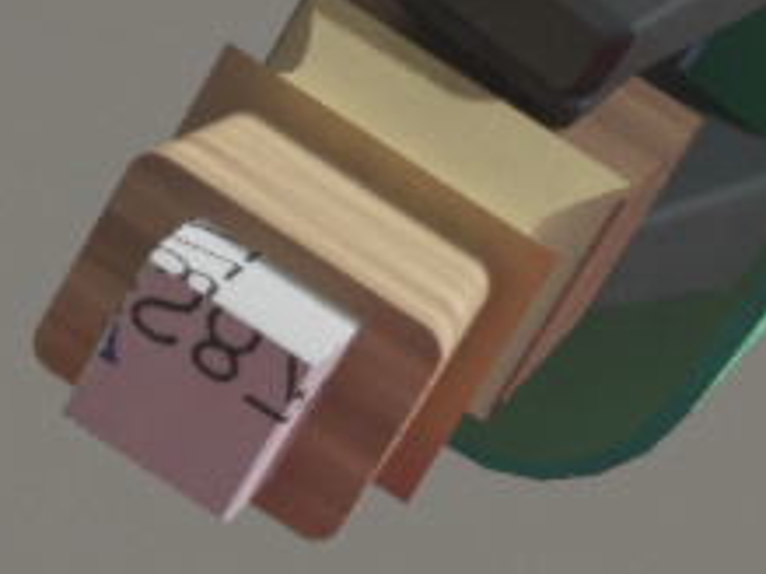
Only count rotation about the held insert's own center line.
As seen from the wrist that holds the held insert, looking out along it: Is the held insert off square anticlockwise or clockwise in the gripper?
Clockwise
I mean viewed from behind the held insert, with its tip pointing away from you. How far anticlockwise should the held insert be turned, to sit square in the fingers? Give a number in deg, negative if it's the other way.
5
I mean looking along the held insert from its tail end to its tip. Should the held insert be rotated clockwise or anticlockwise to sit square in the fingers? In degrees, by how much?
Anticlockwise, 5°
